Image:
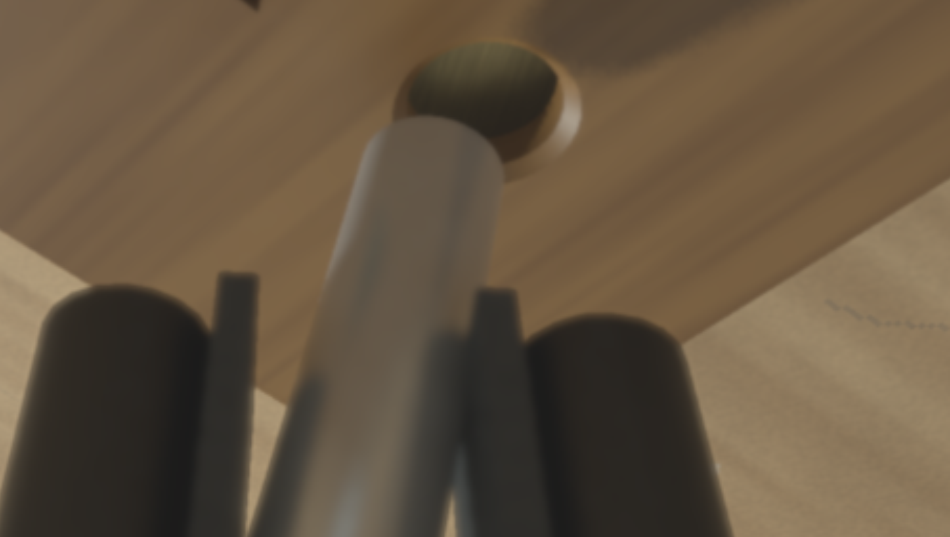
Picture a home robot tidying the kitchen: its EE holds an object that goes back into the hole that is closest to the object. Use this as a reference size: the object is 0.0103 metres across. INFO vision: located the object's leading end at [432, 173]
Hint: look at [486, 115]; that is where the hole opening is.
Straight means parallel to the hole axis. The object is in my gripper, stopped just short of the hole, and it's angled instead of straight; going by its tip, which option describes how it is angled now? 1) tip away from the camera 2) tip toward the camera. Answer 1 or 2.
1

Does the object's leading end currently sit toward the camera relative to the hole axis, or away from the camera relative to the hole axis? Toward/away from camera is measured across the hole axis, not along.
Toward

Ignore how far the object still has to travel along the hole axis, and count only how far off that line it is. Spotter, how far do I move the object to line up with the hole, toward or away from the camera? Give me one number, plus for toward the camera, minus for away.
-1.0 mm

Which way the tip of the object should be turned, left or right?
It should be turned to the left.

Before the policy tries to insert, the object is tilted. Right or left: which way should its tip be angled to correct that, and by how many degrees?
Left, 11 degrees

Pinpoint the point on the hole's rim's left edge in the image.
[407, 123]

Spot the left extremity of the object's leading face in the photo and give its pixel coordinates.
[363, 172]

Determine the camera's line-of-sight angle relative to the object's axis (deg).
40°

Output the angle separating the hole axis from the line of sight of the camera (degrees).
38°

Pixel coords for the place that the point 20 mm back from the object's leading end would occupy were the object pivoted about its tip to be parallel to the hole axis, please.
[448, 384]

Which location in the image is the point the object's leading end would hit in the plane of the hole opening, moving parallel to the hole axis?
[427, 110]

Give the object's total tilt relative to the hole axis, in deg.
11°
